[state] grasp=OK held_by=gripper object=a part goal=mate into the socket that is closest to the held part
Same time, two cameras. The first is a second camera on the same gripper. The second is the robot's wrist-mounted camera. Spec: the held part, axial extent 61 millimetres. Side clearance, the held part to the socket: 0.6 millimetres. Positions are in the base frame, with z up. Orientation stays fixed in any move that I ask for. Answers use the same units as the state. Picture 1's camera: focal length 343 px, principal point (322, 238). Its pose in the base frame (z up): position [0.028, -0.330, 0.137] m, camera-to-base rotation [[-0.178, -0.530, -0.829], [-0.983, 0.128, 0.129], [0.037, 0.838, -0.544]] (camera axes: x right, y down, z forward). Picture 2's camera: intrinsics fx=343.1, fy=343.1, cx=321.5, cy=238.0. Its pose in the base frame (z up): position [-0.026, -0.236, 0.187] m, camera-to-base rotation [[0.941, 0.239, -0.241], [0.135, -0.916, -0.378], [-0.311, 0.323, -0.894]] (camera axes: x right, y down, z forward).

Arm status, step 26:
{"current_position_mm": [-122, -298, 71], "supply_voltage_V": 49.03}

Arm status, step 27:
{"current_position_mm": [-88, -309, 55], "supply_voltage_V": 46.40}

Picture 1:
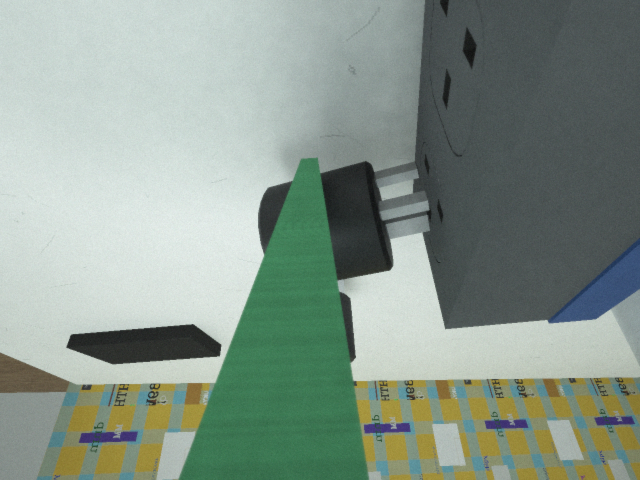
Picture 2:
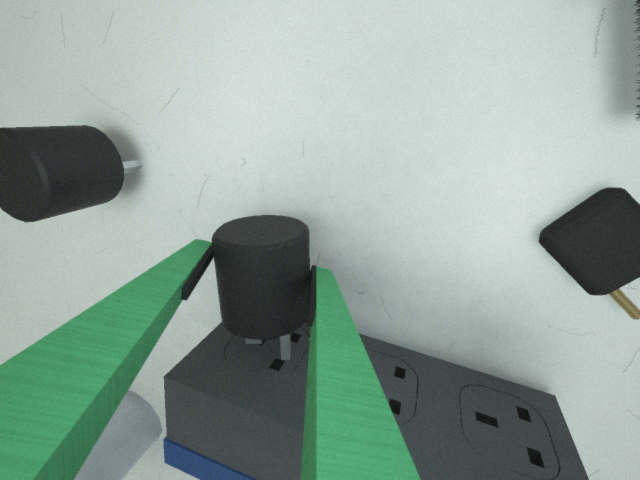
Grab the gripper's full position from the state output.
[-88, -309, 55]
